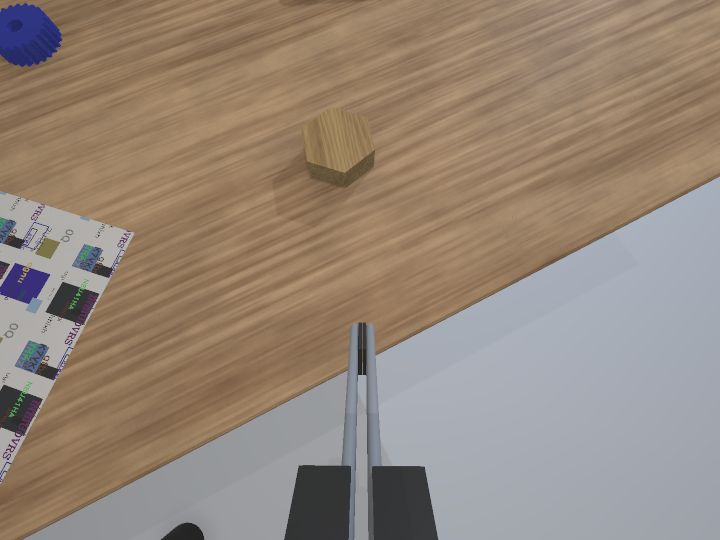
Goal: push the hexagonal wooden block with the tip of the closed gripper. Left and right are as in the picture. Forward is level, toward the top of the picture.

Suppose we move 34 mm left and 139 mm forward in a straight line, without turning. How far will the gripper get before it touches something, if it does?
All the way
